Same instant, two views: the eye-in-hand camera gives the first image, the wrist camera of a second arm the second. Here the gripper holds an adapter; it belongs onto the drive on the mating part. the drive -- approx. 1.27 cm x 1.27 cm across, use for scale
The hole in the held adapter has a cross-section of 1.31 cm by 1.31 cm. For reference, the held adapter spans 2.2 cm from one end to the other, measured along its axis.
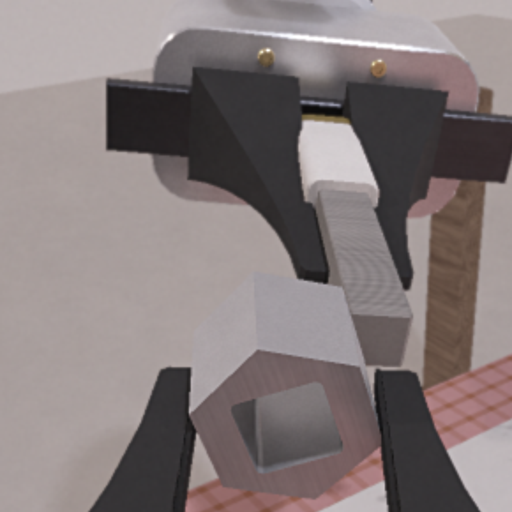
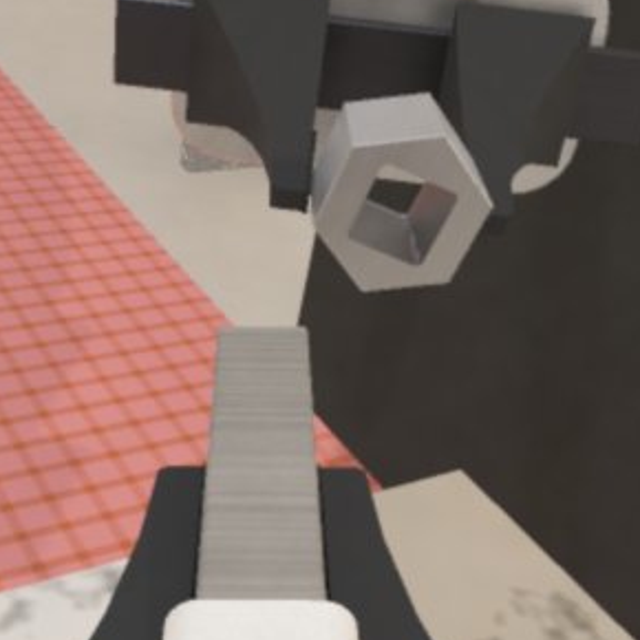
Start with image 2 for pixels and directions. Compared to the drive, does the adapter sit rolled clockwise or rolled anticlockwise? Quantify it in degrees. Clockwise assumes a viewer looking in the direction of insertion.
Anticlockwise, 23 degrees
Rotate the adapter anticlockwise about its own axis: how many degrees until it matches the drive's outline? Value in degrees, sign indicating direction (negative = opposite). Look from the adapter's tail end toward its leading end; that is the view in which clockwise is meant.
-23
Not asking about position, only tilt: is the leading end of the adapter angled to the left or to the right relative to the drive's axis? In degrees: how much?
Left, 1 degree
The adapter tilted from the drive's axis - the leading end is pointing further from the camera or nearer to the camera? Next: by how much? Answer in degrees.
Nearer, 1 degree
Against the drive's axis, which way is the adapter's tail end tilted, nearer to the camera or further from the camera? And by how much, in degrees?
Further, 1 degree
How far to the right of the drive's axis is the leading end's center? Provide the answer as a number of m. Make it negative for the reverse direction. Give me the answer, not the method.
0.023
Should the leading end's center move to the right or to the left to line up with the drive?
Left
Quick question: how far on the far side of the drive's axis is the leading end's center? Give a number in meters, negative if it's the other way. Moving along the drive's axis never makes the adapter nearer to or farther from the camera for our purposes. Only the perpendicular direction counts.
-0.009
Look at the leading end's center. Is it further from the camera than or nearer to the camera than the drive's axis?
Nearer
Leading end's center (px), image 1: [280, 344]
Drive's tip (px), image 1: [376, 341]
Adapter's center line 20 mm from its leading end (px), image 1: [287, 420]
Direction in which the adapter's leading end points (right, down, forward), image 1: [-0.06, -0.59, 0.81]
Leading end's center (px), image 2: [402, 216]
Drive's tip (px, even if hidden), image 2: [262, 363]
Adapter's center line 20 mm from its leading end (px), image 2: [391, 173]
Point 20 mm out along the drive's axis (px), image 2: [262, 301]
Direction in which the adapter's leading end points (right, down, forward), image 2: [-0.04, 0.56, -0.83]
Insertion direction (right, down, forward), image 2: [-0.03, 0.57, -0.82]
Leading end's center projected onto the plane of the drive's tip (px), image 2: [420, 283]
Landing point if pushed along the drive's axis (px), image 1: [272, 275]
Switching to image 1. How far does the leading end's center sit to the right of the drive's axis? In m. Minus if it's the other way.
-0.017
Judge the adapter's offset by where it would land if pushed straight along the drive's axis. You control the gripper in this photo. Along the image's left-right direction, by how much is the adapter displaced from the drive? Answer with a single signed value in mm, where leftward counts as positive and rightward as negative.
+17 mm
